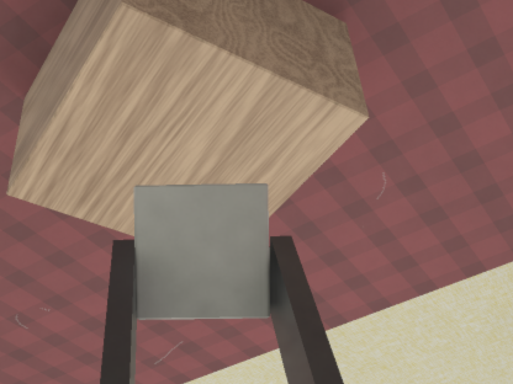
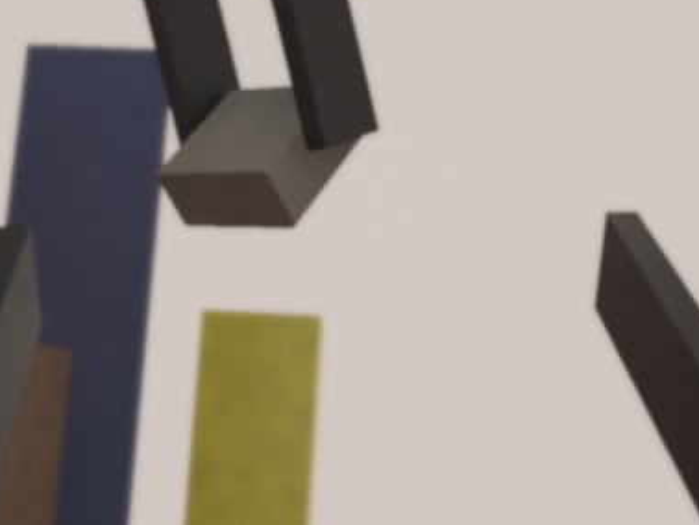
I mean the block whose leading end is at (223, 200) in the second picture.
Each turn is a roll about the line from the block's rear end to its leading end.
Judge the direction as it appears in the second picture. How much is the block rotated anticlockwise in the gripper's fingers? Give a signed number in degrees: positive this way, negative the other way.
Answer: -7
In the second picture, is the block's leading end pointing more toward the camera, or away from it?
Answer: Toward
